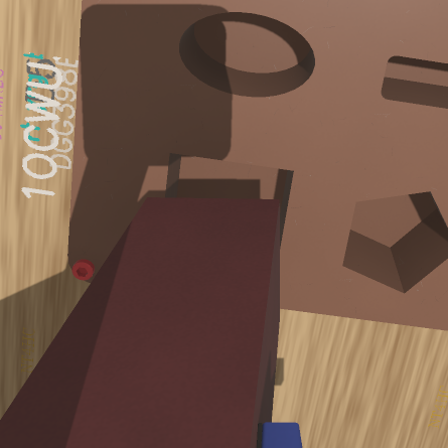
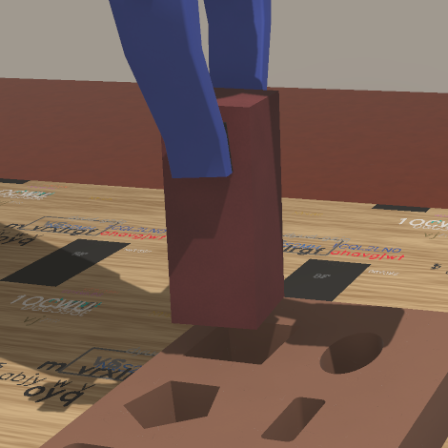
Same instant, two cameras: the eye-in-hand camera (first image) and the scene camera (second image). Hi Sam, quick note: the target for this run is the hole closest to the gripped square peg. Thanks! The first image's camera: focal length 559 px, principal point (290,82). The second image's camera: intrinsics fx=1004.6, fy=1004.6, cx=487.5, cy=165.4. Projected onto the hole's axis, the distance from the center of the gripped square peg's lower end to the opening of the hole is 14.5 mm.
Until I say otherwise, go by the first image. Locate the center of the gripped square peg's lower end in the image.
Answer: (215,258)

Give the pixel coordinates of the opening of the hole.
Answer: (224,217)

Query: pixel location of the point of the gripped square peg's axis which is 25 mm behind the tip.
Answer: (198,312)

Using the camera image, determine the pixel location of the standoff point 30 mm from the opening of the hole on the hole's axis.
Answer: (211,275)

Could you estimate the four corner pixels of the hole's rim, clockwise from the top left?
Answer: (169,152), (293,170), (275,276), (158,261)

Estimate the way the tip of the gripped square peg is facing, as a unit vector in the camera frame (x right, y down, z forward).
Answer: [0.03, -0.23, 0.97]

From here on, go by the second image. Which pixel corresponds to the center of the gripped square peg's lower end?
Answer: (230,309)

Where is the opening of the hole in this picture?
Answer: (243,340)

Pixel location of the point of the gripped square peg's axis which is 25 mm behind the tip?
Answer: (227,256)

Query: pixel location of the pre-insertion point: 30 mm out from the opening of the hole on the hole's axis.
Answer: (236,278)

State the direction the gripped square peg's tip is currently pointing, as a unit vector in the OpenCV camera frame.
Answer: [-0.03, 0.97, 0.25]

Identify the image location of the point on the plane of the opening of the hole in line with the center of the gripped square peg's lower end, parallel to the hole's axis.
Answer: (233,339)

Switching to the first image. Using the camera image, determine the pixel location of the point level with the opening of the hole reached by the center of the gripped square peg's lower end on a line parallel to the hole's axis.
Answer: (220,231)

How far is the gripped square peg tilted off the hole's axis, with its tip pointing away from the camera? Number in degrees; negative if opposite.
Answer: 2.5

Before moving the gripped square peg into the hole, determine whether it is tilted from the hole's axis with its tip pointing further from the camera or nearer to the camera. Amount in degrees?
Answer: 2.5° further

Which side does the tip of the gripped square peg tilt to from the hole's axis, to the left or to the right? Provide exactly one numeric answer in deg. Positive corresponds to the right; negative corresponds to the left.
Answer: 2.8

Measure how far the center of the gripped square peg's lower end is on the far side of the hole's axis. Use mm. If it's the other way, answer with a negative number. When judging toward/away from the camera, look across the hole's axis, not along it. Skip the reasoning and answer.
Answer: 5.2

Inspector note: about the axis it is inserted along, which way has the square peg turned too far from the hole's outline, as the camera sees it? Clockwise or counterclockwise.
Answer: counterclockwise

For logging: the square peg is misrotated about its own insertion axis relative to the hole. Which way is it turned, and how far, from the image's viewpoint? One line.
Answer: counterclockwise 9.1 degrees

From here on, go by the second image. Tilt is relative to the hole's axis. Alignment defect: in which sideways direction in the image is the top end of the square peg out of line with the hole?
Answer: Right
